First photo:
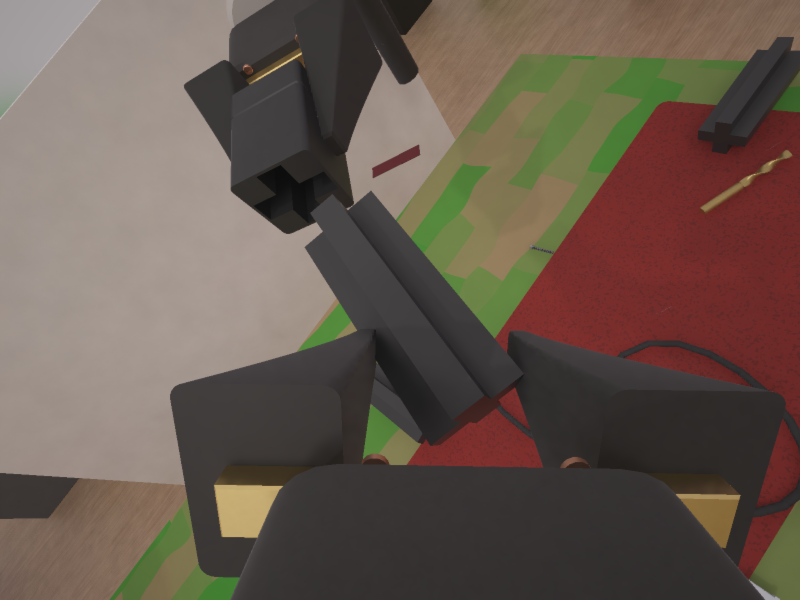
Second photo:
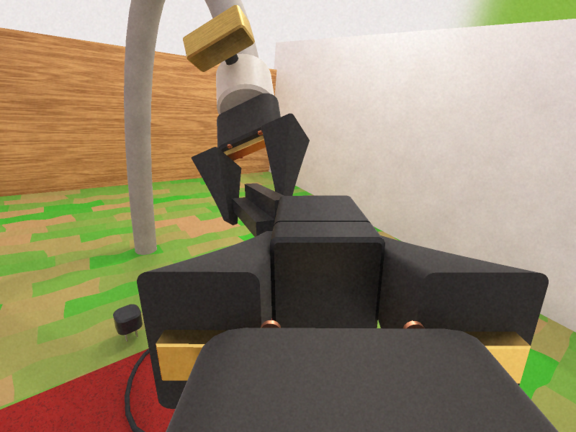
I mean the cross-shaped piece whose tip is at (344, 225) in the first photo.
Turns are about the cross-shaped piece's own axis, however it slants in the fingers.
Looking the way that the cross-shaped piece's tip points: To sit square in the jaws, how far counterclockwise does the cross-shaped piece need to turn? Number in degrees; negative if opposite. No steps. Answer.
-24
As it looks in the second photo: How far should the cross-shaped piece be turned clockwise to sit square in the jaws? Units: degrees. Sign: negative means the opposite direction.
-24
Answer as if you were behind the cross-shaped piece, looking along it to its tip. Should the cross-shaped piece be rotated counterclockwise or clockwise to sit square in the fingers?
Clockwise
